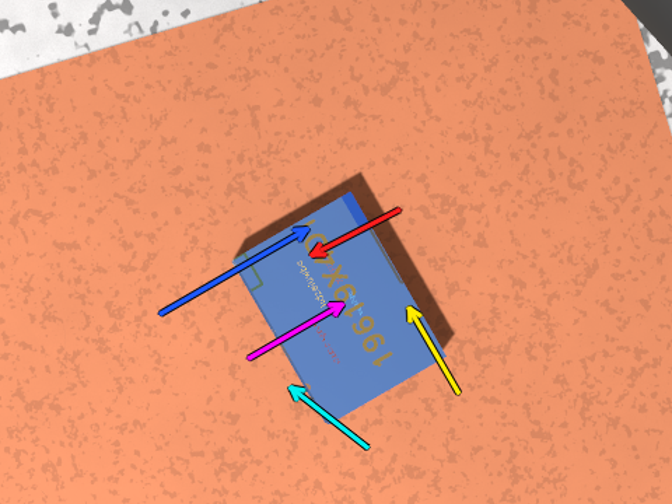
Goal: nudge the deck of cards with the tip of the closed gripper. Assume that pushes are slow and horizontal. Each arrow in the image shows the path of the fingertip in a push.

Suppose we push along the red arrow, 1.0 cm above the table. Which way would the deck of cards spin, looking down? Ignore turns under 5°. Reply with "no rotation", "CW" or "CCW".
CCW

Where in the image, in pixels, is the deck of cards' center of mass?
[337, 308]
